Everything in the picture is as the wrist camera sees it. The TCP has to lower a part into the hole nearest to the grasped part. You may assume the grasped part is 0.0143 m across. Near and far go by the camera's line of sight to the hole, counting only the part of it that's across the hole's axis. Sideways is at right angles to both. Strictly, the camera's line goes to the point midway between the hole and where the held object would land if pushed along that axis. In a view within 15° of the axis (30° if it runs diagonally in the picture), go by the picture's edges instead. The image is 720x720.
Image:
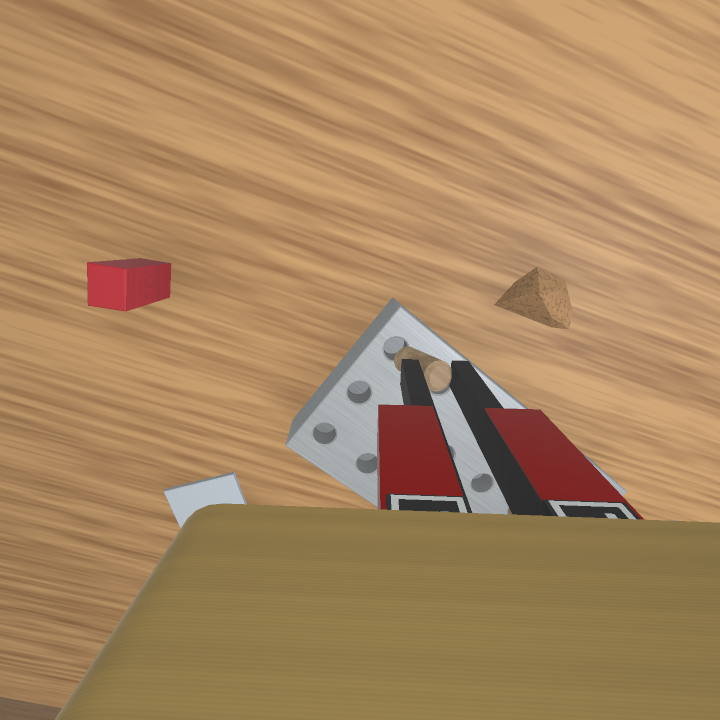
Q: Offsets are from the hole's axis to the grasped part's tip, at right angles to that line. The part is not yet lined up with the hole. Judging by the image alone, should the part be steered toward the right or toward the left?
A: Toward the left
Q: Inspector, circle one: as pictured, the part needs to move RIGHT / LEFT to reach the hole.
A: Left
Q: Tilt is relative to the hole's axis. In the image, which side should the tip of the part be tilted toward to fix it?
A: Right
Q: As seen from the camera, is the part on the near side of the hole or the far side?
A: near
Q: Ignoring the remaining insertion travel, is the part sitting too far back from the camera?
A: No.
